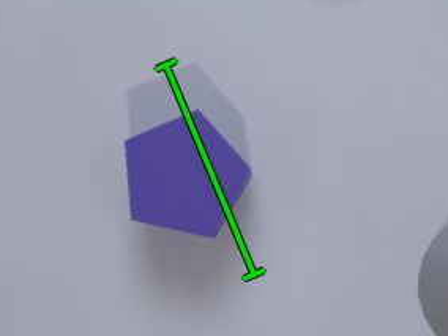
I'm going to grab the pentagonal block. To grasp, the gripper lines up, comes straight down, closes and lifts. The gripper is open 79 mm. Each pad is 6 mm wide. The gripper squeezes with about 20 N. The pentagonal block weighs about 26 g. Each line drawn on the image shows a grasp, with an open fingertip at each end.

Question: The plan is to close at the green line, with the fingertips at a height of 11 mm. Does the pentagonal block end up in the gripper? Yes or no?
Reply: Yes
